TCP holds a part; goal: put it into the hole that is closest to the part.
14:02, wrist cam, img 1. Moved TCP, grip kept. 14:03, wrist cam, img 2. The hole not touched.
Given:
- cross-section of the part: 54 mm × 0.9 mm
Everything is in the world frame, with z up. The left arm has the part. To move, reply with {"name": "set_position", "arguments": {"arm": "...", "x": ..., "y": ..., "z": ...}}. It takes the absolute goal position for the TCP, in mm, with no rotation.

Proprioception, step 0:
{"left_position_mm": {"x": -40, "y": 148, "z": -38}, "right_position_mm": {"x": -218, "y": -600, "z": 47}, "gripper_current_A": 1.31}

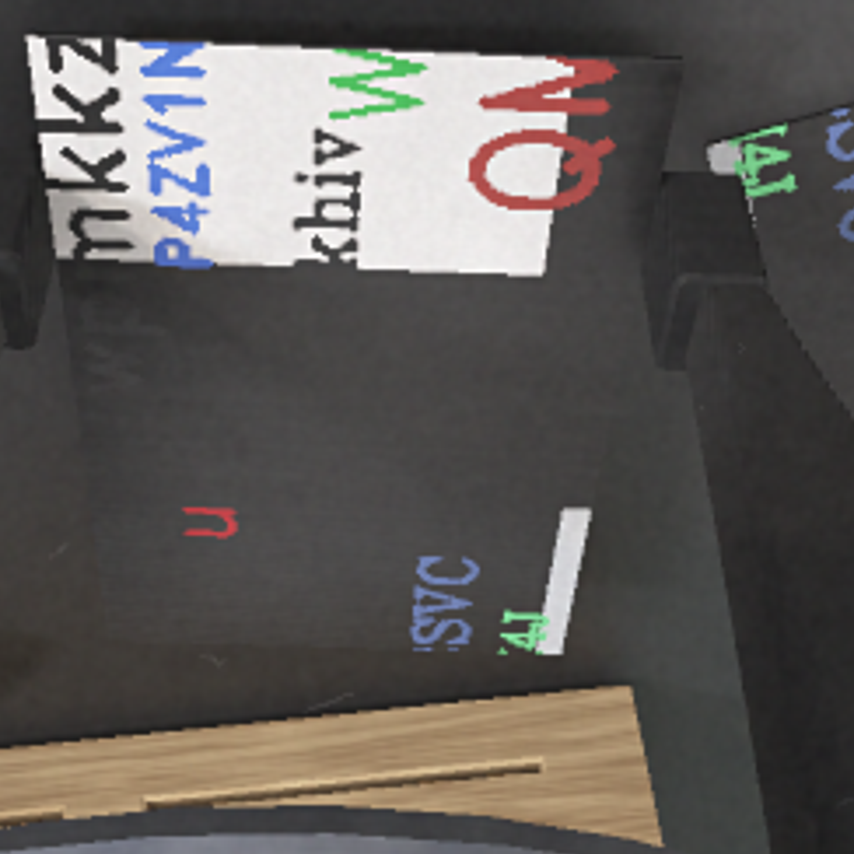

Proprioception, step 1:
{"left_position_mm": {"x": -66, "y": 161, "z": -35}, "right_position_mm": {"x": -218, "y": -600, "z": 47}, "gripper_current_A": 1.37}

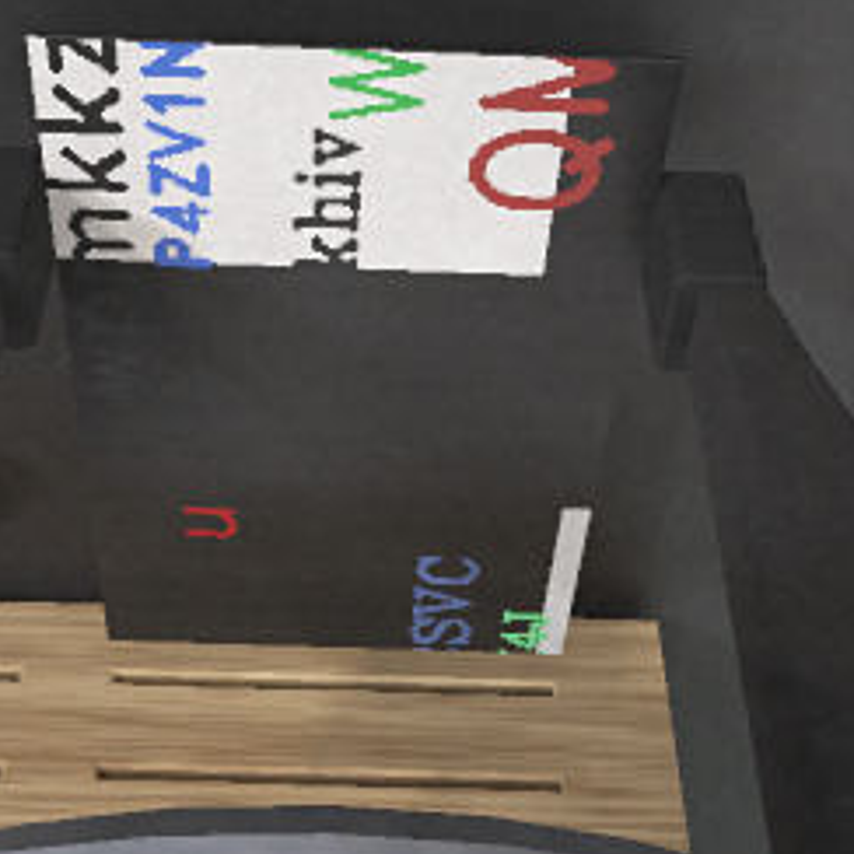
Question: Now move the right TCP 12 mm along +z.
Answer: {"name": "set_position", "arguments": {"arm": "right", "x": -218, "y": -600, "z": 59}}
